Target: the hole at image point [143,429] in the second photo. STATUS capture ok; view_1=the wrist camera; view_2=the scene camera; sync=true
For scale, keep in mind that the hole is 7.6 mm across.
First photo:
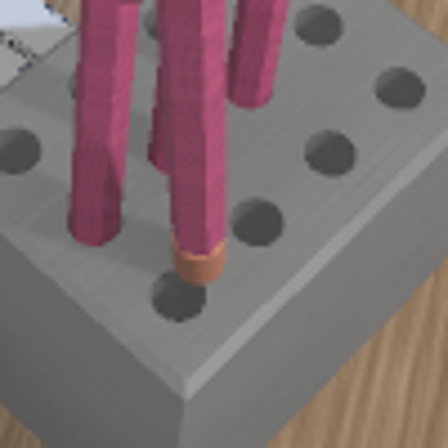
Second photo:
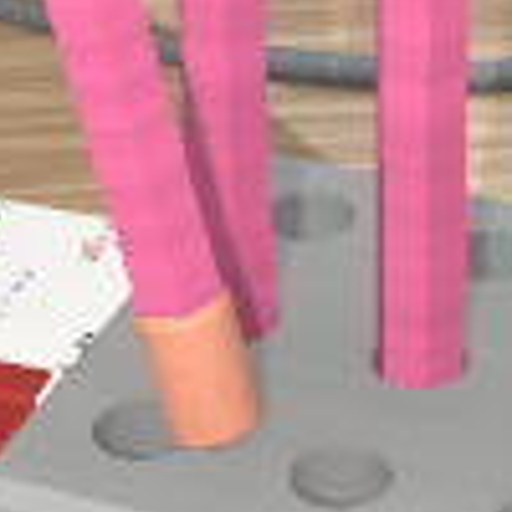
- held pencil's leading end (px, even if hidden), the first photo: [199, 261]
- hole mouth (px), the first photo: [178, 295]
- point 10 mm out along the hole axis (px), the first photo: [183, 258]
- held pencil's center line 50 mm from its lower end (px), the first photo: [194, 119]
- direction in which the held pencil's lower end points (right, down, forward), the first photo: [0.00, 0.50, 0.87]
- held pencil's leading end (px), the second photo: [217, 429]
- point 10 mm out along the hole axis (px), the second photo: [138, 316]
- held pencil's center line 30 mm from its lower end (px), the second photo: [116, 79]
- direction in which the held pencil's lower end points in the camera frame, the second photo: [0.20, 0.85, 0.49]
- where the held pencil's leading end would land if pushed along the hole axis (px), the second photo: [218, 435]
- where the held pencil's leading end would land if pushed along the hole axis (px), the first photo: [199, 263]

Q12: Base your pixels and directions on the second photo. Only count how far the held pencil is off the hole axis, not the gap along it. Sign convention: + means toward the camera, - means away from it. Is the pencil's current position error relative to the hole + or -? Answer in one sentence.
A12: The error is +.

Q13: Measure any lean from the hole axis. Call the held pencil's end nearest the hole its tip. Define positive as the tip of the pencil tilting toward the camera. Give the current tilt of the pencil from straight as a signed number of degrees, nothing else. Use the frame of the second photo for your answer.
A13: 2

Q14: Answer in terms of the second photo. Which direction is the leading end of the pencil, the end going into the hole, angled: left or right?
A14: right

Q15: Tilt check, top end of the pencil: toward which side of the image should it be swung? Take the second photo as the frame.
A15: Right

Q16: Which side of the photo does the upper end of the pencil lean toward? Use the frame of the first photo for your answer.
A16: The left.

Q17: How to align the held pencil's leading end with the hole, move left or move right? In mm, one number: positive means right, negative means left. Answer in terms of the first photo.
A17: -2
